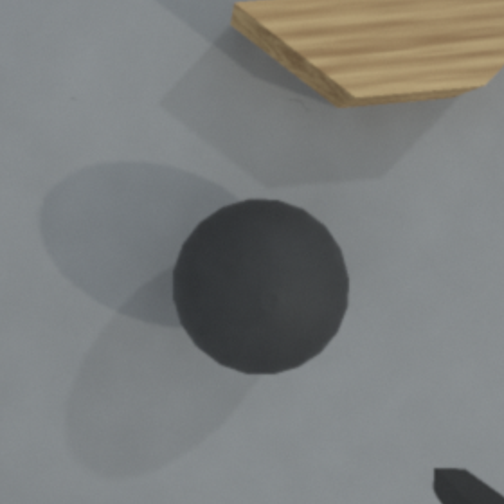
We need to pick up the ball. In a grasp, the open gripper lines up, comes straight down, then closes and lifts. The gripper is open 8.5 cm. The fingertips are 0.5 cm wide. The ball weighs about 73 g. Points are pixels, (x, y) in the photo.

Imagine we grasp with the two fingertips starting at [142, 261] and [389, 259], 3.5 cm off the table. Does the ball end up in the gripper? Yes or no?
Yes
